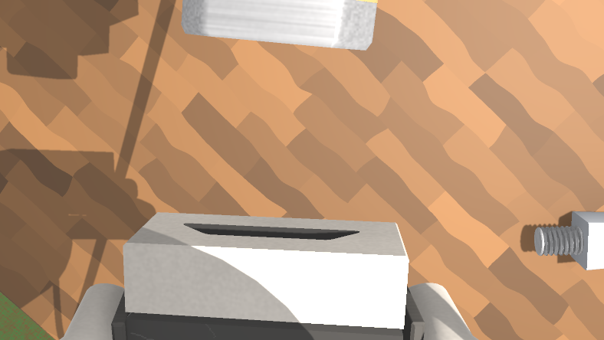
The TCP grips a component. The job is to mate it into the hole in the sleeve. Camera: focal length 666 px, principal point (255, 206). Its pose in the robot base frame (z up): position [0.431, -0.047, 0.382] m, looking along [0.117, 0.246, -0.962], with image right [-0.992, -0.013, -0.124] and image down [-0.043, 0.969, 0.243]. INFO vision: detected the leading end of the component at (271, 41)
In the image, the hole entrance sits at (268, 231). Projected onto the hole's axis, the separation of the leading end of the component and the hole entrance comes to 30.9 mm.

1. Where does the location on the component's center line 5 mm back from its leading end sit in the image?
(274, 7)
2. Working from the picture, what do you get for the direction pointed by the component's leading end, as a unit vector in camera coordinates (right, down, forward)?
[-0.09, 0.96, 0.26]
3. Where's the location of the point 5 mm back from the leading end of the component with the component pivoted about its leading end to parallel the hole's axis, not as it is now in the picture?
(272, 7)
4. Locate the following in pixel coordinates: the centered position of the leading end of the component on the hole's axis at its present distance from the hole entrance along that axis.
(272, 41)
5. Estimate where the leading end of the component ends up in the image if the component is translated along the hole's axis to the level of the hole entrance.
(268, 239)
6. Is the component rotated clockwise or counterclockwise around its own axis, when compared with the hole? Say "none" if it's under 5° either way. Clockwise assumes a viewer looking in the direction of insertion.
none
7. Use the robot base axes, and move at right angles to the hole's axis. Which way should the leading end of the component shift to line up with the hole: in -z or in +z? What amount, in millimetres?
-z, 4.2 mm
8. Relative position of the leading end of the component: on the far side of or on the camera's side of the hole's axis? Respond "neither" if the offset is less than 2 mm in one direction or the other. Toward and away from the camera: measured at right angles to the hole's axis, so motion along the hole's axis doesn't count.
camera's side
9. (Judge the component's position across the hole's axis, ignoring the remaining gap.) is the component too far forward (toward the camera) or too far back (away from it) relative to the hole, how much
too far forward, 4.2 mm
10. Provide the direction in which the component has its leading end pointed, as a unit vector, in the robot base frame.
[0.08, 1.00, 0.00]
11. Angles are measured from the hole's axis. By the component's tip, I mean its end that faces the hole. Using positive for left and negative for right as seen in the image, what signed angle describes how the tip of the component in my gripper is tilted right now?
4°
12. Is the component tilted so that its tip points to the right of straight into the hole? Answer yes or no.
no
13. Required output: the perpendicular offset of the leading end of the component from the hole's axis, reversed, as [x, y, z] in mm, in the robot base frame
[0.3, 0.0, -4.2]
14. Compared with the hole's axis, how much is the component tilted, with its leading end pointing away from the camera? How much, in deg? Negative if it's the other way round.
1
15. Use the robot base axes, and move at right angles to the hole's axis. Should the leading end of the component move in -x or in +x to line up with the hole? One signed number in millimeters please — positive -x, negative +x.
-0.3
